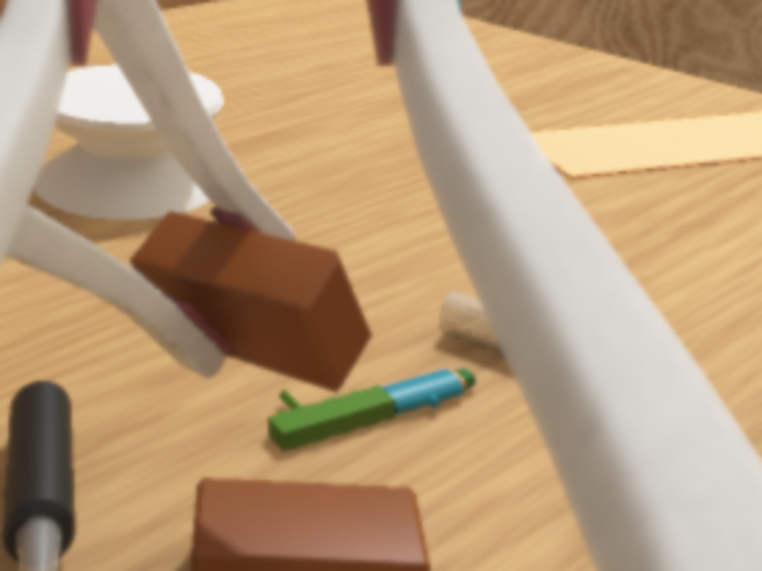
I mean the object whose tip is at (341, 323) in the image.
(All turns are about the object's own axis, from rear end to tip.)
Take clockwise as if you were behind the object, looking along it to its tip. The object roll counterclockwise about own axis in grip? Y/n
yes
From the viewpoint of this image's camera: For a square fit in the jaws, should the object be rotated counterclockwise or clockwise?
counterclockwise
